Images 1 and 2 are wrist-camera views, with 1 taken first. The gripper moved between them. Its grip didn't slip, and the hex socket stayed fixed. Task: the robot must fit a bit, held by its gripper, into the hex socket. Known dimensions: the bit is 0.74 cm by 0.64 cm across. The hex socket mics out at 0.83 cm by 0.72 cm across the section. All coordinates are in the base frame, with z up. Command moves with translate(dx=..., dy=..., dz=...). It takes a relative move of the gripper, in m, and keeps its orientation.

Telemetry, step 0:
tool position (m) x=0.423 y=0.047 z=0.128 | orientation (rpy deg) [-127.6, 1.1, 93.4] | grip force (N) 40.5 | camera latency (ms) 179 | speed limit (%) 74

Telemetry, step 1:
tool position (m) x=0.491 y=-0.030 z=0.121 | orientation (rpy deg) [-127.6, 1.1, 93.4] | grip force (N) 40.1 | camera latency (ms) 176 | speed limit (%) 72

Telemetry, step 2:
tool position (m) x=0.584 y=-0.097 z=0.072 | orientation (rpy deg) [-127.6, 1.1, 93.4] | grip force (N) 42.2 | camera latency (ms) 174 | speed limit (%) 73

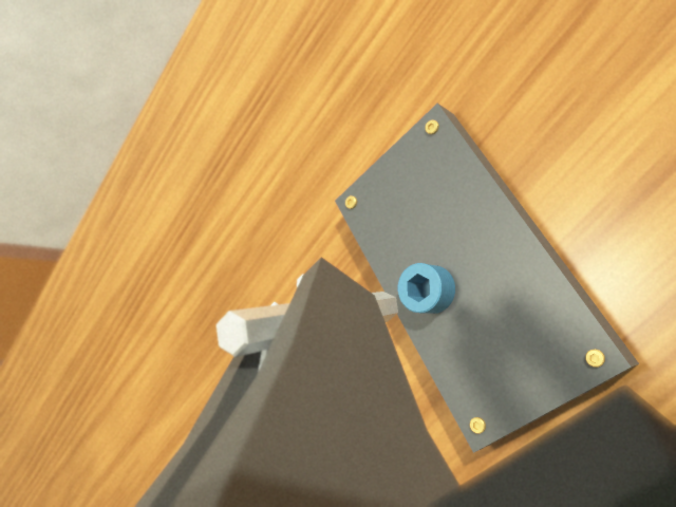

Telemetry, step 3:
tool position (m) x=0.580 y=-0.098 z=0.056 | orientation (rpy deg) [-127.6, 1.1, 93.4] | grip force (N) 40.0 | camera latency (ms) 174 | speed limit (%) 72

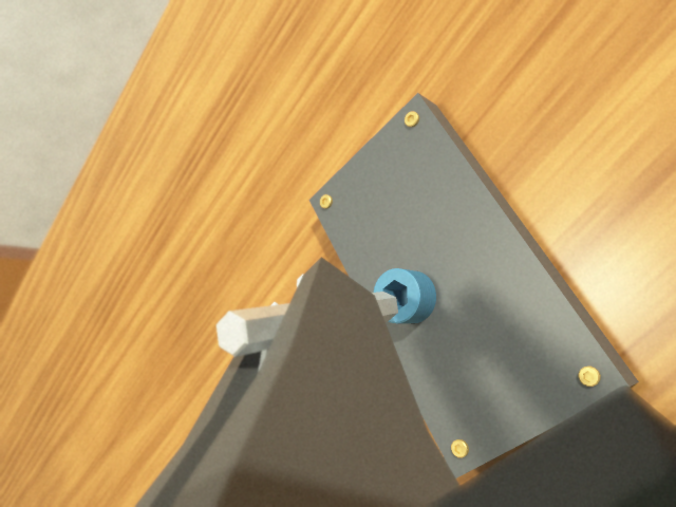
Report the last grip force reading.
40.0 N

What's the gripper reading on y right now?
-0.098
